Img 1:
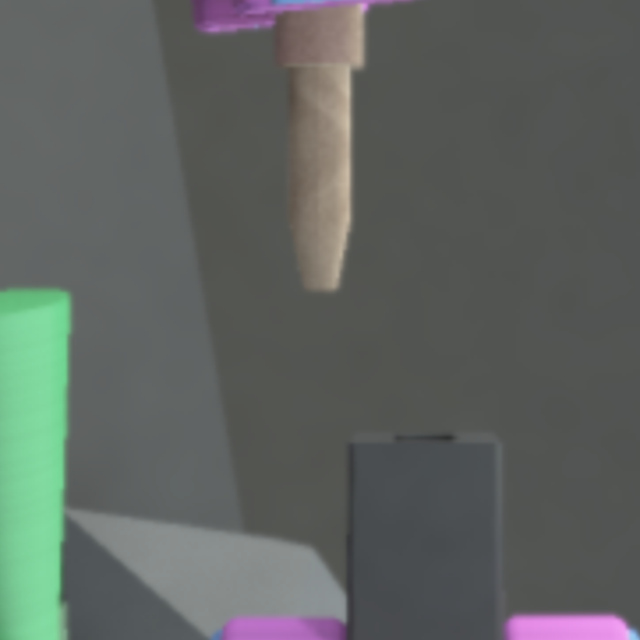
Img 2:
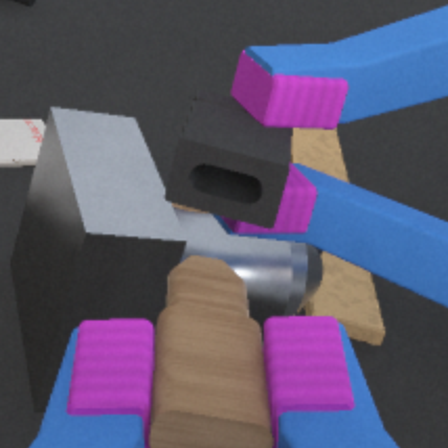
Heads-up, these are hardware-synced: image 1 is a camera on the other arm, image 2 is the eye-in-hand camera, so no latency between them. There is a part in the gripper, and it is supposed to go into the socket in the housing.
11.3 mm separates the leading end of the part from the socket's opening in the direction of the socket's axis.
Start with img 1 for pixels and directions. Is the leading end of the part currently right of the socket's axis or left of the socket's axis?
Left
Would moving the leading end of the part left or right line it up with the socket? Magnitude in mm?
7.8 mm right
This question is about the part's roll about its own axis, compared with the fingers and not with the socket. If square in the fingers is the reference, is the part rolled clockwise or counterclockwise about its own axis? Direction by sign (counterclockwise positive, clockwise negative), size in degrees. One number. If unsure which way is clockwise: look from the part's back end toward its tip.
-12
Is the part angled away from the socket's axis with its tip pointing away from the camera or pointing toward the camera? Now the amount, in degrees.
8° away
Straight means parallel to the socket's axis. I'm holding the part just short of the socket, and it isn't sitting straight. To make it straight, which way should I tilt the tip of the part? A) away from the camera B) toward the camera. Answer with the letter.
B
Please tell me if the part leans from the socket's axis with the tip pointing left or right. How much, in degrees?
1° right
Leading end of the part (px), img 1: (320, 286)
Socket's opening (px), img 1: (424, 437)
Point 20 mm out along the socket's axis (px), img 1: (423, 172)
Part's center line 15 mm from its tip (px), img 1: (319, 89)
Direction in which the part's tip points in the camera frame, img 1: [0.01, 1.00, -0.01]
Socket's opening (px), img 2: (226, 184)
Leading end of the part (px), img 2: (206, 264)
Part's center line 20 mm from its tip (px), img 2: (208, 347)
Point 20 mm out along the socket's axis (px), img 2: (212, 245)
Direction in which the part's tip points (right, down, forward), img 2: [-0.01, -0.30, 0.95]
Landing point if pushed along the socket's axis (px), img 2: (214, 229)
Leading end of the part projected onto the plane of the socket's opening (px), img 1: (319, 437)
